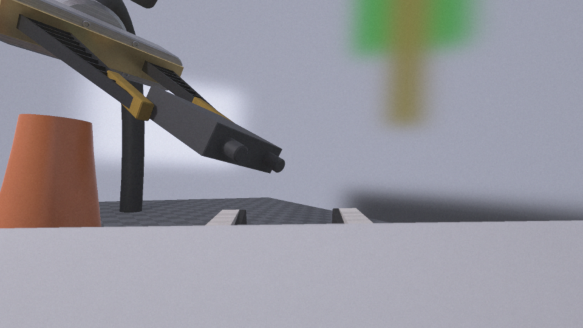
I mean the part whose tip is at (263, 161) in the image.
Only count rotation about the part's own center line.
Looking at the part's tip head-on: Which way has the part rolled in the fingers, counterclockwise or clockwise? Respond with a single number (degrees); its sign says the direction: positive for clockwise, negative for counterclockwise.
7
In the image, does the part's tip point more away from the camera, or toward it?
toward
